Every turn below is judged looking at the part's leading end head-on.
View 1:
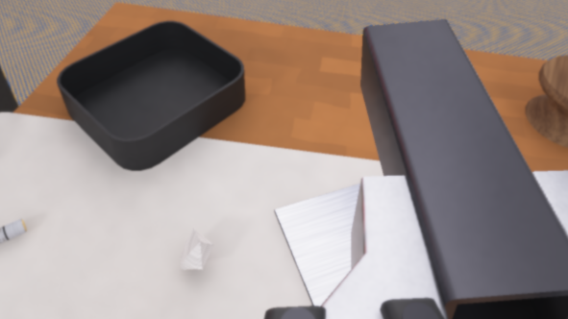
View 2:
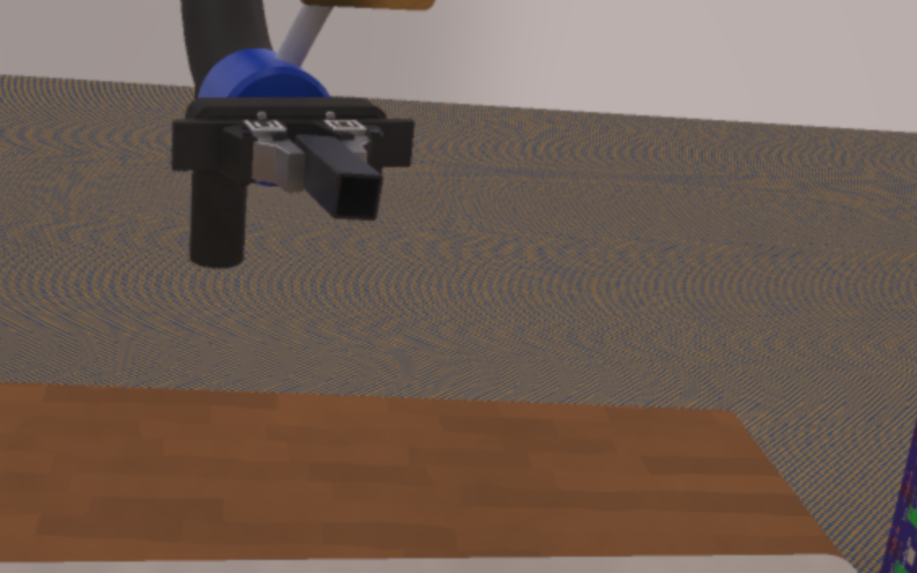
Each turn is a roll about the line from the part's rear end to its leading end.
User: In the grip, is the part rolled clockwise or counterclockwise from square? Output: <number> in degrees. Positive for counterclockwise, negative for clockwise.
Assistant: -5
